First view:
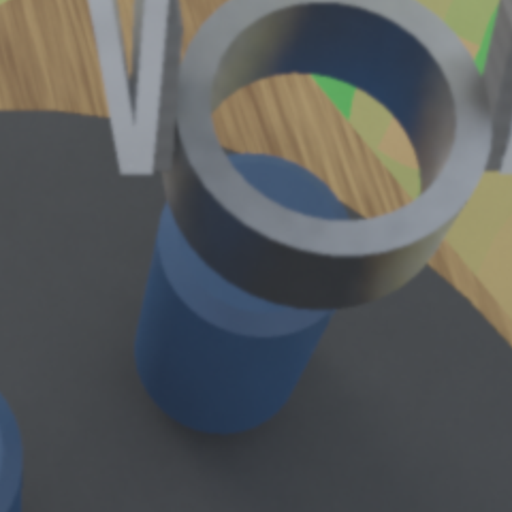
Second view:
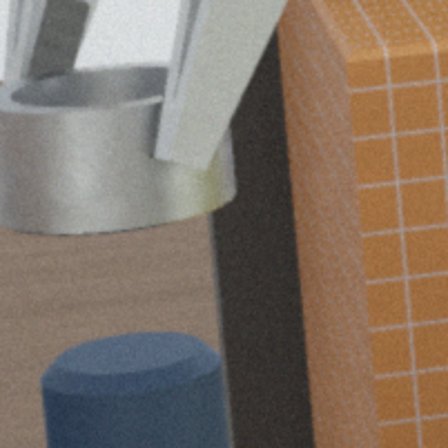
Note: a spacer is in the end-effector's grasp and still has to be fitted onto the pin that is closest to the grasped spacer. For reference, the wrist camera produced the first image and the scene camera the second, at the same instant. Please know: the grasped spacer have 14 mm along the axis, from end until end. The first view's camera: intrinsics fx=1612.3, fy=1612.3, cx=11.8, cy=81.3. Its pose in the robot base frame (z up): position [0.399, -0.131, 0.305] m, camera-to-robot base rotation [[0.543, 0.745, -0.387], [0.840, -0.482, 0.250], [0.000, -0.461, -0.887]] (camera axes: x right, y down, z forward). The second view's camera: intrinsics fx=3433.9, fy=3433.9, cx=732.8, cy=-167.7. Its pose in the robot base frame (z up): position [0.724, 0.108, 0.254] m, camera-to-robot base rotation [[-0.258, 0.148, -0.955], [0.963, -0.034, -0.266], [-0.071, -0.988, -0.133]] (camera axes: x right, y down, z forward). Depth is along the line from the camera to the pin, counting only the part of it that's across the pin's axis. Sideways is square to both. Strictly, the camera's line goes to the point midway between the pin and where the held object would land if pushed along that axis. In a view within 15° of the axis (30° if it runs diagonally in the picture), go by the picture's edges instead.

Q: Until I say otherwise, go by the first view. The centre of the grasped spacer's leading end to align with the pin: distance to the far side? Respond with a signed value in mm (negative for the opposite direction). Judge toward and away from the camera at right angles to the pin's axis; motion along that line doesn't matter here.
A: 0.2
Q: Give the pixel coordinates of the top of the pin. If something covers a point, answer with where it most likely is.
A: (259, 235)
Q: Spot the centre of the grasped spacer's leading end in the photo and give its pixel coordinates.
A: (306, 173)
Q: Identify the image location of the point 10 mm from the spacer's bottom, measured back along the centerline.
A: (324, 129)
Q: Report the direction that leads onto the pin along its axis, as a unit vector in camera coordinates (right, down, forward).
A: [0.00, 0.46, 0.89]
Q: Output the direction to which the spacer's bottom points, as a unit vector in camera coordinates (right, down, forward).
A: [0.00, 0.46, 0.89]
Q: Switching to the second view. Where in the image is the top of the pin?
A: (129, 352)
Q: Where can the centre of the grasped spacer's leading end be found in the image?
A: (116, 205)
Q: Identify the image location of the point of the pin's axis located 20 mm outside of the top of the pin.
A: (113, 190)
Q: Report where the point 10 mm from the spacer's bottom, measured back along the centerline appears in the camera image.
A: (108, 123)
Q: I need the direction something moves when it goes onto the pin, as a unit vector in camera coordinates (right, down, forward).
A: [0.07, 0.99, 0.13]
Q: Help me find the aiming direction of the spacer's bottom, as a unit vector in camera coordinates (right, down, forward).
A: [0.07, 0.99, 0.13]
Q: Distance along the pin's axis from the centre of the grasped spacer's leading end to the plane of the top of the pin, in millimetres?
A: 18.6 mm
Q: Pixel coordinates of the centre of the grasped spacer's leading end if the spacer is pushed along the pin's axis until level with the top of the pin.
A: (131, 357)
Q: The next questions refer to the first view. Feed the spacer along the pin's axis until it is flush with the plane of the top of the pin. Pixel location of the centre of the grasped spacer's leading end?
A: (278, 244)
